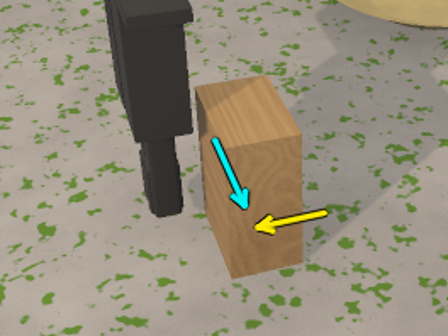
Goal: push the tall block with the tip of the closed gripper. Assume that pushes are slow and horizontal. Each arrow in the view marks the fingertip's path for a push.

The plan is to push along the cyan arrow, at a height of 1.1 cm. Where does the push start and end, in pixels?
From [215, 140] to [244, 205]

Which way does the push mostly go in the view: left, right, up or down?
down

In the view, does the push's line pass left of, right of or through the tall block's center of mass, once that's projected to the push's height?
Through it

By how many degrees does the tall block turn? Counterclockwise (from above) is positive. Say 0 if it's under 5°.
0
